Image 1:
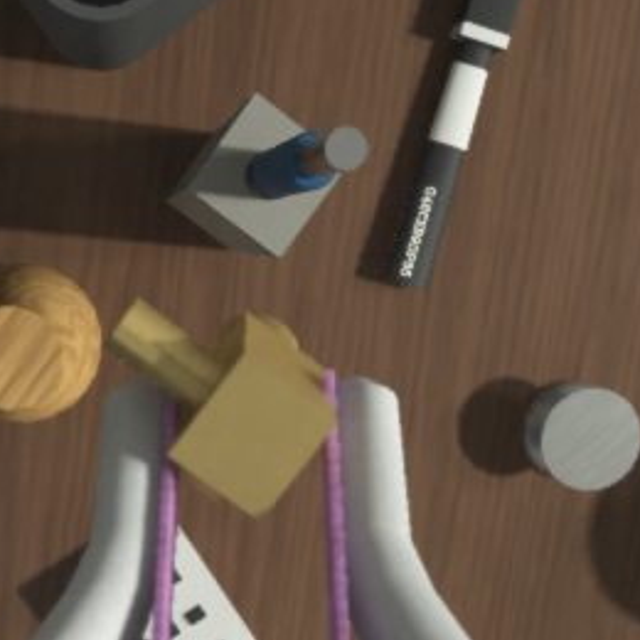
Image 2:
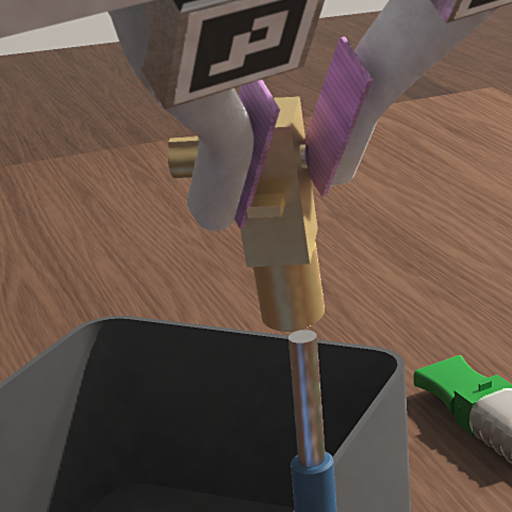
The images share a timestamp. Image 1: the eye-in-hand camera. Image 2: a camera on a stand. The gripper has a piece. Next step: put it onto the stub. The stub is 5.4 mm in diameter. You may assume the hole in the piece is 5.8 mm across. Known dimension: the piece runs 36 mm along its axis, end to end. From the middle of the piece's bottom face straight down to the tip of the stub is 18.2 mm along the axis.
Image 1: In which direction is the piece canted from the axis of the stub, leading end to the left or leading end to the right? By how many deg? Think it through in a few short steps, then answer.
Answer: Leading end at (253, 358)
30 mm back along its center line: (252, 421)
If it were straight, that would be at (291, 391)
The difference has a component of 38.2 px to the left
At about 11.22 px/mm, that's 38.2 / 11.22 = 3.4 mm
Its rear end leans asin(3.4 / 30) = 7° that way, so its leading end points to the right
Final answer: 7 deg right

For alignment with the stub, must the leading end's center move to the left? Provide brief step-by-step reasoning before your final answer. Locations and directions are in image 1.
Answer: Leading end at (253, 358), stub at (346, 148)
Gap along the axis ≈ 18.2 mm
Pushed straight on, it lands at (237, 343)
Its miss has a component of 108.3 px to the left
Scale that way ≈ 7.92 px/mm
Offset = 108.3 / 7.92 = 13.7 mm
Final answer: No

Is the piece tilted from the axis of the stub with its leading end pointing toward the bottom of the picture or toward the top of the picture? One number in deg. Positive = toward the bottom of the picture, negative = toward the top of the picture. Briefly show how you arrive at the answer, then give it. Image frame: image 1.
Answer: Leading end at (253, 358)
30 mm back along its center line: (252, 421)
If it were straight, that would be at (291, 391)
The difference has a component of 29.5 px toward the bottom of the picture
At about 11.21 px/mm, that's 29.5 / 11.21 = 2.6 mm
Its rear end leans asin(2.6 / 30) = 5° that way, so its leading end points toward the top of the picture
Final answer: -5

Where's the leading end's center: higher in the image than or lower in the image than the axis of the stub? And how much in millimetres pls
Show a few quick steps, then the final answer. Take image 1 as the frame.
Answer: Leading end at (253, 358), stub at (346, 148)
Gap along the axis ≈ 18.2 mm
Pushed straight on, it lands at (237, 343)
Its miss has a component of 195.3 px toward the bottom of the picture
Scale that way ≈ 8.09 px/mm
Offset = 195.3 / 8.09 = 24.1 mm
Final answer: 24.1 mm lower

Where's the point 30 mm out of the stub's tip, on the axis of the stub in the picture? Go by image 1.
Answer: (401, 128)

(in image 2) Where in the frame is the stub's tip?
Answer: (302, 336)

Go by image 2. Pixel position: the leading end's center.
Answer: (293, 314)

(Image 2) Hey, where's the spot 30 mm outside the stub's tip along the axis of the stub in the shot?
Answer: (291, 189)

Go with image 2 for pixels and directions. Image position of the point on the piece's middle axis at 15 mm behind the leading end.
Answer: (281, 235)

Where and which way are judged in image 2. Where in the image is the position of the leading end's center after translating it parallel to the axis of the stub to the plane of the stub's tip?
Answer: (301, 411)
